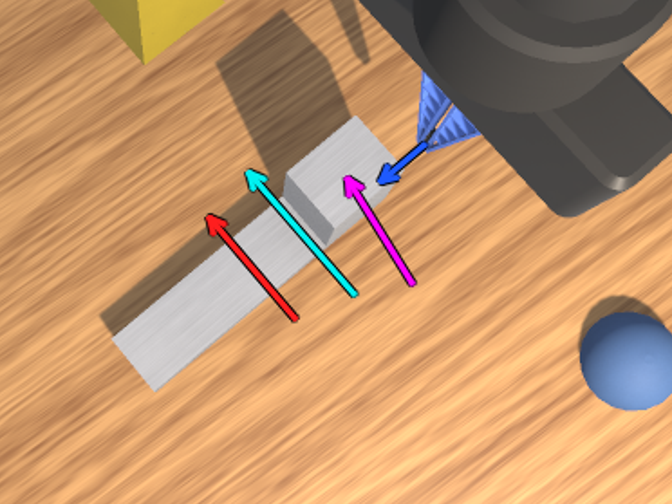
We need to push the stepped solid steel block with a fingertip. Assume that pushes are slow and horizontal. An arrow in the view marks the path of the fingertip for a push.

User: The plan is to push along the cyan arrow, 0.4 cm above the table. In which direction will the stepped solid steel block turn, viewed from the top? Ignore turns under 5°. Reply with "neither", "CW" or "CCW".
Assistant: CCW
